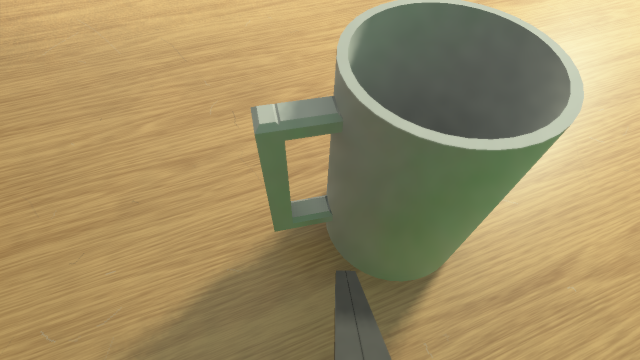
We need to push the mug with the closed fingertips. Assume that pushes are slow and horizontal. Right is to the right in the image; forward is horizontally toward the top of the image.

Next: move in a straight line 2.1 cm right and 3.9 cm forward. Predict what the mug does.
It slides along with almost no turn.

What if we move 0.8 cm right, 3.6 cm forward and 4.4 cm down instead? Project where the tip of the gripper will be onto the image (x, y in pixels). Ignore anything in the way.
(349, 235)

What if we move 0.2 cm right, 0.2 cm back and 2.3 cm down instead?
(346, 300)

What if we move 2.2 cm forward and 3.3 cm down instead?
(336, 253)
